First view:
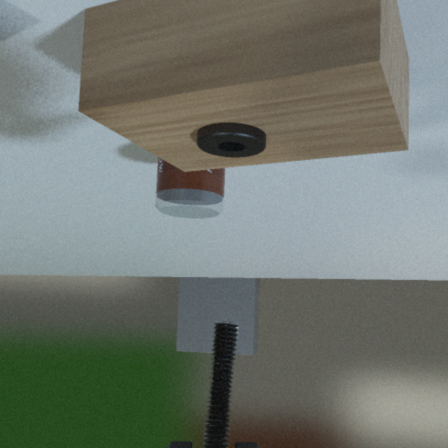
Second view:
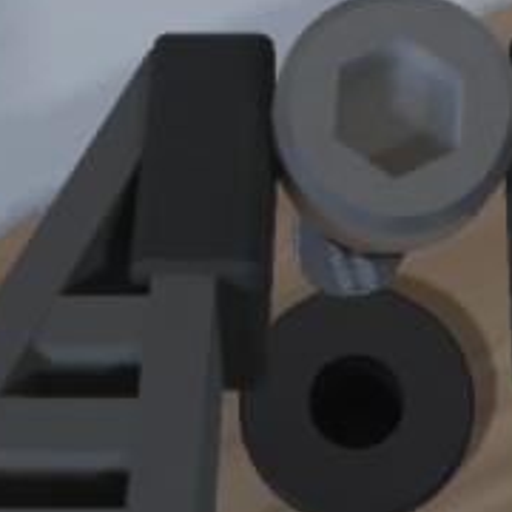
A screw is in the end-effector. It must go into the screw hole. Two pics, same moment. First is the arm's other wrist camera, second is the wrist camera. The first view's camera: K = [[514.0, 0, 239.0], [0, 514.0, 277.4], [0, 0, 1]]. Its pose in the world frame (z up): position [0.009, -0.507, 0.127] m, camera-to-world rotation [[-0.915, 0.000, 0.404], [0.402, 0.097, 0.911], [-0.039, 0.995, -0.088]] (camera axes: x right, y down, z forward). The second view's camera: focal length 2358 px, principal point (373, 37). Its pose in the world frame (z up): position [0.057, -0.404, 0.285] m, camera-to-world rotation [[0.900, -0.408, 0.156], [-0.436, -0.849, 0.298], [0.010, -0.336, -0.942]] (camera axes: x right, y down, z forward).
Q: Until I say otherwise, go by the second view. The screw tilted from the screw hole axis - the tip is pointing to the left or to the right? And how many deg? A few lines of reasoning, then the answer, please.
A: Tip at (346, 241)
30 mm back along its center line: (375, 169)
If it were straight, that would be at (346, 107)
The difference has a component of 28.9 px to the right
At about 17.59 px/mm, that's 28.9 / 17.59 = 1.6 mm
Its rear end leans asin(1.6 / 30) = 3° that way, so its tip points to the left
So: Left, 3°
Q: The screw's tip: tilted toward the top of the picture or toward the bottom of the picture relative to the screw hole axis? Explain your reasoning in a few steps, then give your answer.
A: Tip at (346, 241)
30 mm back along its center line: (375, 169)
If it were straight, that would be at (346, 107)
The difference has a component of 59.8 px toward the bottom of the picture
At about 16.82 px/mm, that's 59.8 / 16.82 = 3.6 mm
Its rear end leans asin(3.6 / 30) = 7° that way, so its tip points toward the top of the picture
So: Up
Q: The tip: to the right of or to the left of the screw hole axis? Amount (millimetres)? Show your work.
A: Tip at (346, 241), screw hole at (356, 401)
Gap along the axis ≈ 54.2 mm
Pushed straight in, it lands at (346, 394)
Its miss has a component of 9.8 px to the left
Scale that way ≈ 11.04 px/mm
Offset = 9.8 / 11.04 = 0.9 mm
So: Left, 0.9 mm
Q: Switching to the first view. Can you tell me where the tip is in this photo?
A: (227, 322)
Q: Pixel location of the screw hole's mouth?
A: (231, 146)
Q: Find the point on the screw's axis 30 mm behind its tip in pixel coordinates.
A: (217, 425)
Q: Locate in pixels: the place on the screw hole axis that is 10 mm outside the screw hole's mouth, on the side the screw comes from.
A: (230, 178)
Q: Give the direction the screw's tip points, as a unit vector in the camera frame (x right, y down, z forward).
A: [0.09, -0.97, 0.21]
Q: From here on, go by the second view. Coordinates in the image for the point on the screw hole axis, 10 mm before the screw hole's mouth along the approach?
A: (357, 379)
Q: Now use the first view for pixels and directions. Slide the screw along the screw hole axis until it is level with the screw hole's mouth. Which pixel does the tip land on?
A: (234, 147)
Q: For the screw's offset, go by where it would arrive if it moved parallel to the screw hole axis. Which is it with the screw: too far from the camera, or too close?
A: Too far from the camera, 0.7 mm.
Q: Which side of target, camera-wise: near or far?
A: Far.
